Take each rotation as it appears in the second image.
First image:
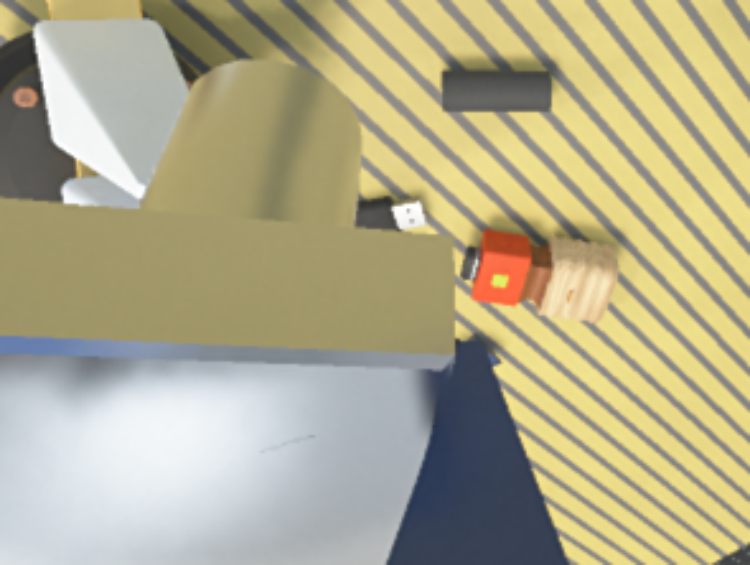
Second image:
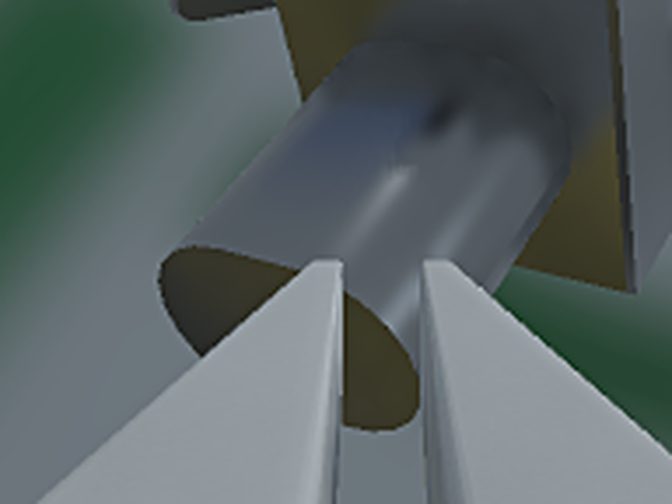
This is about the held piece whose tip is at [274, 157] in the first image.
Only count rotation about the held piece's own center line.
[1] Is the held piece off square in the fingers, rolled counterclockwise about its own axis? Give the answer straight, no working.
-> Yes
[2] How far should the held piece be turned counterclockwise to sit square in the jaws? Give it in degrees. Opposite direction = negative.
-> -14
